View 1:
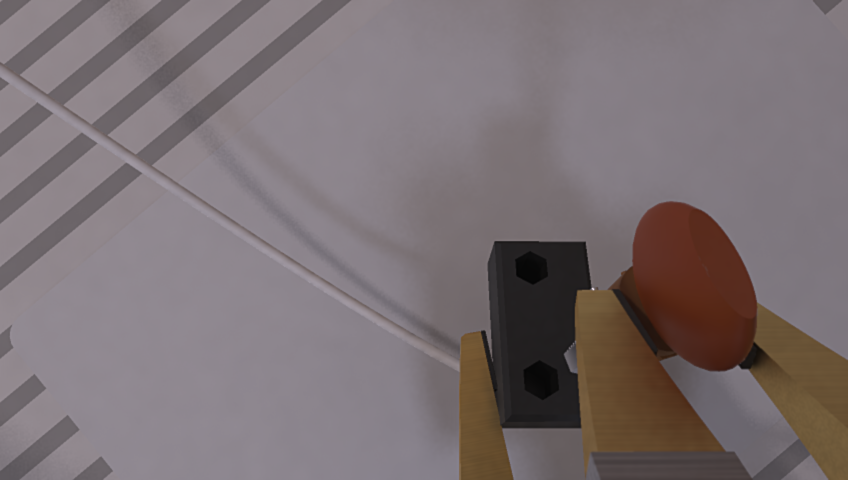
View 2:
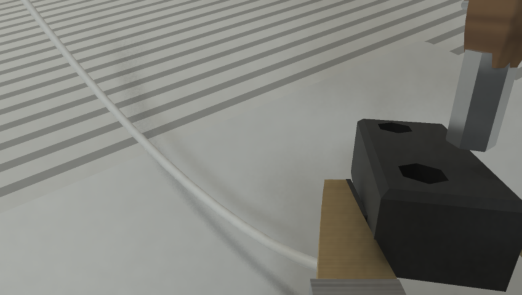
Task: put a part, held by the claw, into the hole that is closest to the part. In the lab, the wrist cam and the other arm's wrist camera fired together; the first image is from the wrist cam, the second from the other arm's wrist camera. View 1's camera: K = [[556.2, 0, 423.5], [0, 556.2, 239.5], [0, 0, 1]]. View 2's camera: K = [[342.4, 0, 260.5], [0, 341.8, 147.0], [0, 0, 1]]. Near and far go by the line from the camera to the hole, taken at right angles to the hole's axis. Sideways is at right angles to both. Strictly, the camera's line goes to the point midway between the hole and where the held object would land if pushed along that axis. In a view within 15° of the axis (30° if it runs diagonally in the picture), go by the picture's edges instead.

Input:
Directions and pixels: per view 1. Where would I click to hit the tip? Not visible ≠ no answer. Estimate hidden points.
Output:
[581, 358]
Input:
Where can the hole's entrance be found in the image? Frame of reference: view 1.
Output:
[541, 379]
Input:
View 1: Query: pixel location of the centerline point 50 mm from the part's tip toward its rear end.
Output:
[637, 319]
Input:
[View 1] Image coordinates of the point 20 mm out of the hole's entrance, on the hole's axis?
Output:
[555, 367]
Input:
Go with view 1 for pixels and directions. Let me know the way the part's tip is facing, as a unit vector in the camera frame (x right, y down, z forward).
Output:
[0.02, 0.37, 0.93]
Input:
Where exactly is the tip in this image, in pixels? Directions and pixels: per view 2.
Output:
[469, 143]
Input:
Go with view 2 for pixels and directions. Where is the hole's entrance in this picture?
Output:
[422, 173]
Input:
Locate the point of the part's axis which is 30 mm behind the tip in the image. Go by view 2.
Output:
[501, 18]
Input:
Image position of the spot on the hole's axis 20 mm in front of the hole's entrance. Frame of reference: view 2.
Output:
[439, 95]
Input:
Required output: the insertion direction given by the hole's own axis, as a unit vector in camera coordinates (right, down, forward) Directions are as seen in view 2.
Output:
[-0.02, 0.93, 0.37]
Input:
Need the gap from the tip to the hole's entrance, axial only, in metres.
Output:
0.0071 m
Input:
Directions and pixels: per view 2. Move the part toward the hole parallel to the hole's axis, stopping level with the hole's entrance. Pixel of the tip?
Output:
[463, 168]
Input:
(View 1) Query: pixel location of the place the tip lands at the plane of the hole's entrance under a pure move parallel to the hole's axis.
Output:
[575, 363]
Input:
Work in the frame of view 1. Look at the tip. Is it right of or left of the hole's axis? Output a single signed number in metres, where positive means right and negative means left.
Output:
0.0114
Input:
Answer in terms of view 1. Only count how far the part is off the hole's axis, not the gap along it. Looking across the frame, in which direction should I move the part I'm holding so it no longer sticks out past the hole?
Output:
To the left.
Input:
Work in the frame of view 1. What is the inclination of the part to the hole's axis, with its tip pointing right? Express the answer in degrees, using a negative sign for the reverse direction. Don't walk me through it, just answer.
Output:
2
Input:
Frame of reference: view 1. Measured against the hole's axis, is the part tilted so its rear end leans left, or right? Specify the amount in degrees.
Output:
Left, 2 deg
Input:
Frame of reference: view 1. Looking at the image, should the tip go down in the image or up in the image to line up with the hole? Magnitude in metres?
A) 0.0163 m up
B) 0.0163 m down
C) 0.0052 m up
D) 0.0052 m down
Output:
D
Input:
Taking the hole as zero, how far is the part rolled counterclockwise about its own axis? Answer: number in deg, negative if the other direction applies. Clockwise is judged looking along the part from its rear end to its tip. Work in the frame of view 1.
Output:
17
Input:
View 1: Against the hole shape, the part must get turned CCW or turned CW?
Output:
CW
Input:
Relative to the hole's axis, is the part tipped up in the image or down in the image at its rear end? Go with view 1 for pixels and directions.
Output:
Down
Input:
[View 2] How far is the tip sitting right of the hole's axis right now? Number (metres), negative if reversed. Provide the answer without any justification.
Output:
0.0088
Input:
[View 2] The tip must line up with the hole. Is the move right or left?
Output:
Left
